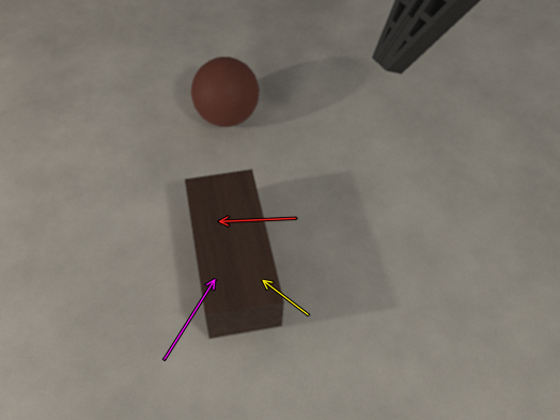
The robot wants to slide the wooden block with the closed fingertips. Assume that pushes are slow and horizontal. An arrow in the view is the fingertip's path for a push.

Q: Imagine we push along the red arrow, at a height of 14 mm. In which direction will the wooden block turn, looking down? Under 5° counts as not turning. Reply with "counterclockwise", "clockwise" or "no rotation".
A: counterclockwise
